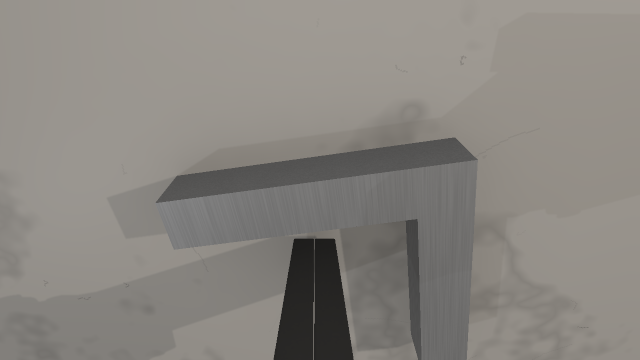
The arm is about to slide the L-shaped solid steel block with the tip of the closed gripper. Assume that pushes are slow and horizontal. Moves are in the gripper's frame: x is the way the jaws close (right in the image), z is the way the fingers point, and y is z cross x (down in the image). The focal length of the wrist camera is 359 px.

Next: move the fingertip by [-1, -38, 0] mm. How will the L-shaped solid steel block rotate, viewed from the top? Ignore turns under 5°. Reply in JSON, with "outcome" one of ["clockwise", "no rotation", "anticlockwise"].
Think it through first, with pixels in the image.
The push goes from [314, 263] to [311, 156].
In the image, it goes mostly up.
The center of mass is at [373, 235]. Projected to the push's height, it's at [371, 229].
The push's line passes left of the center of mass.
Pushing up, left of the center of mass, turns it clockwise.
Answer: {"outcome": "clockwise"}
